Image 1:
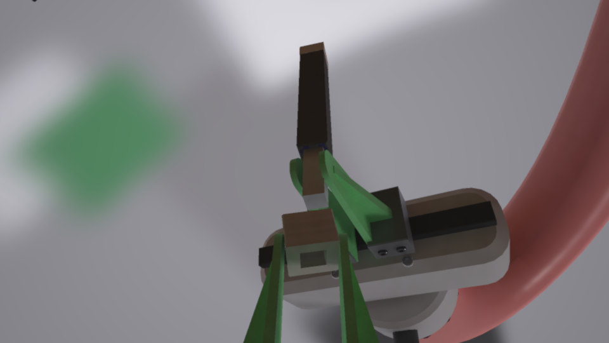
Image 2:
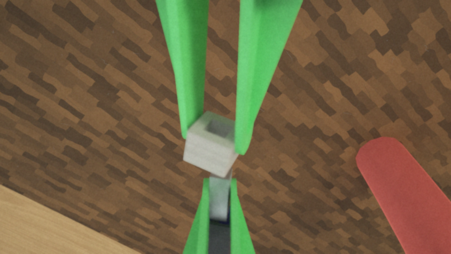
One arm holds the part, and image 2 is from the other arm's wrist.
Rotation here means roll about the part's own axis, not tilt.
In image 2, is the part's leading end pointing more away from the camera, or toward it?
away
